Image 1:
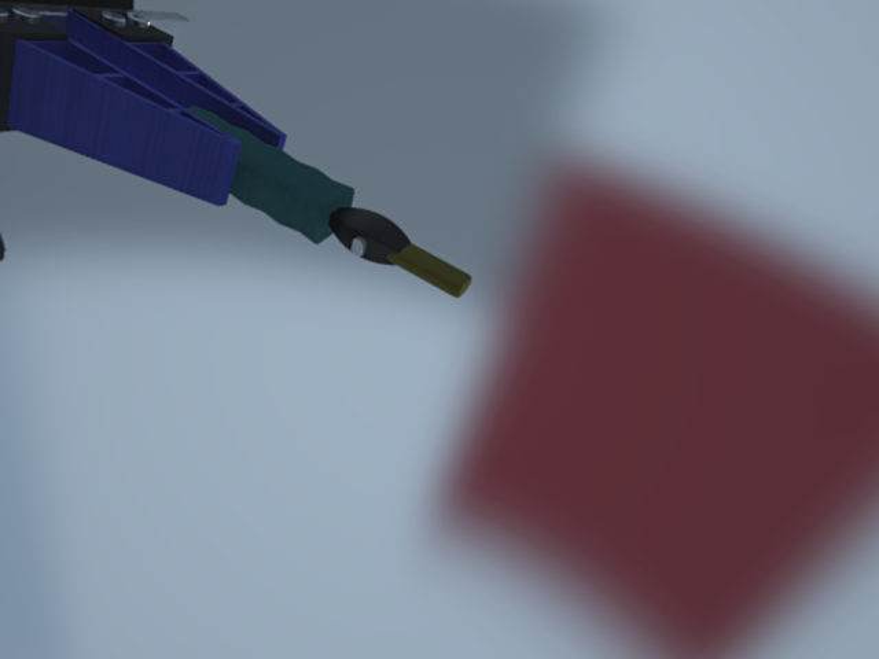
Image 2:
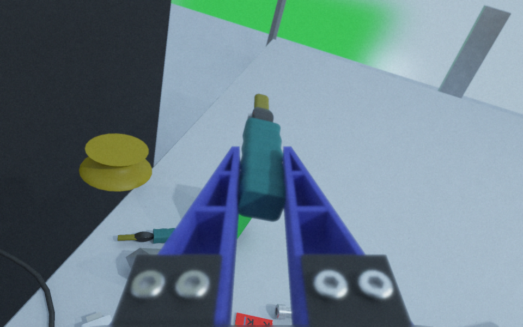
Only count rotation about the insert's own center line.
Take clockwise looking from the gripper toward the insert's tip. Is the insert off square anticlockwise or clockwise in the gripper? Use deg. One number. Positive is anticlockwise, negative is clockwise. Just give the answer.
-14.2
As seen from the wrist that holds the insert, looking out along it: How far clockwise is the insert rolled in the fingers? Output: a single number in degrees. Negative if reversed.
14.2
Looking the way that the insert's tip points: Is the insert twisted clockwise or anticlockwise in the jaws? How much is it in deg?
Clockwise, 14.2 degrees
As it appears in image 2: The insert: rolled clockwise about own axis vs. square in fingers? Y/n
Yes
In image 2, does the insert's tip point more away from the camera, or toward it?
Away
